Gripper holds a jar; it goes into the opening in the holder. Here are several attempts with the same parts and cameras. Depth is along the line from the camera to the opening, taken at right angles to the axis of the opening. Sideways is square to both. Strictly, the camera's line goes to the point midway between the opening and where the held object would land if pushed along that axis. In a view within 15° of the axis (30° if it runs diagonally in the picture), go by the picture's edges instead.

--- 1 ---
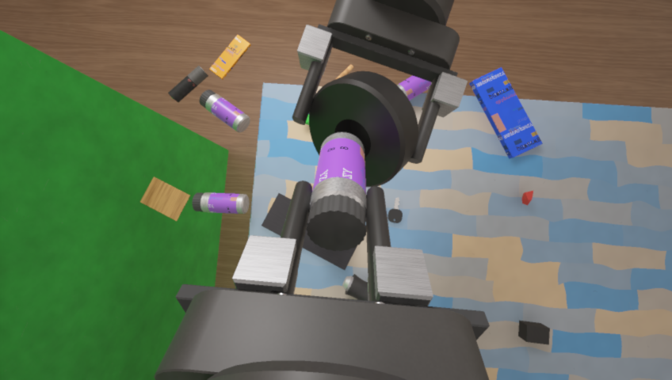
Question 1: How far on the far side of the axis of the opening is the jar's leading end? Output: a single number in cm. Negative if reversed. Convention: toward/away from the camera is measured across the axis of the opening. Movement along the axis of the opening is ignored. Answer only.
0.31
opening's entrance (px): [351, 140]
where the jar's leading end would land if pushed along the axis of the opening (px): [351, 144]
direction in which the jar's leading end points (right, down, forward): [0.07, -0.63, 0.78]

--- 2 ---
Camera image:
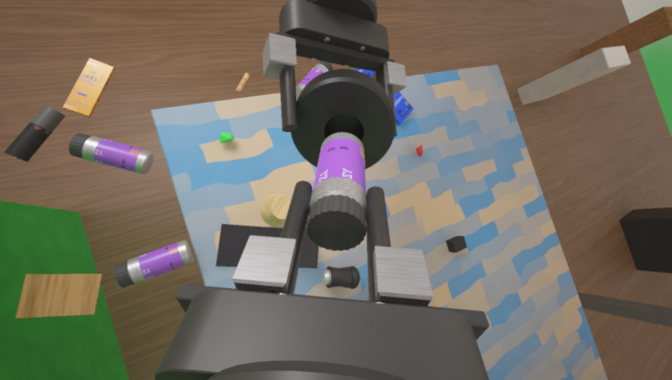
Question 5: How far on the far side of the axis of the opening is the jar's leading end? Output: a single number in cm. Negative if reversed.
0.00
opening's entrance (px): [343, 132]
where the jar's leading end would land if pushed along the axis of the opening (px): [343, 132]
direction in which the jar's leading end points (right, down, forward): [0.07, -0.63, 0.78]

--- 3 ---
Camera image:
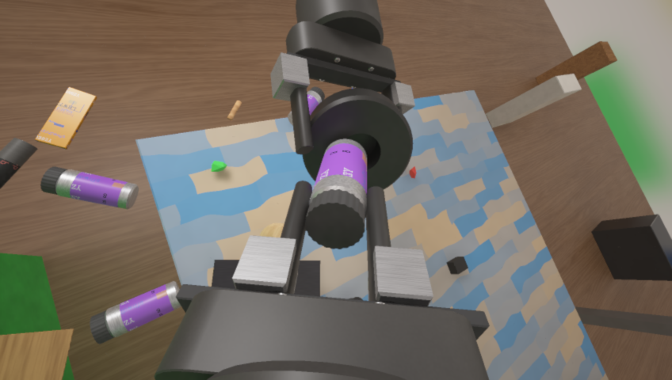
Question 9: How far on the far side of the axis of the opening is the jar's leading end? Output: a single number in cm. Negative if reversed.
-0.26
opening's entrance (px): [359, 153]
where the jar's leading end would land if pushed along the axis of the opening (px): [344, 153]
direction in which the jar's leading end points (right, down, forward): [0.11, -0.53, 0.84]

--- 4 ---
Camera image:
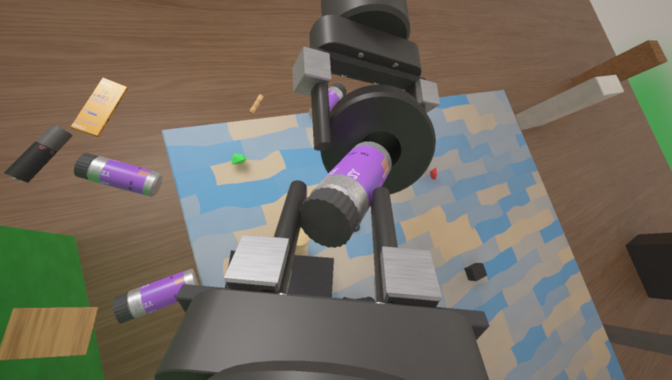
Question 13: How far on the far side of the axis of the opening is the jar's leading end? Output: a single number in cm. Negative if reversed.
0.20
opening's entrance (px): [379, 152]
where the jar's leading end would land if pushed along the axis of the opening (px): [370, 155]
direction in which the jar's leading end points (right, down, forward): [0.41, -0.48, 0.77]
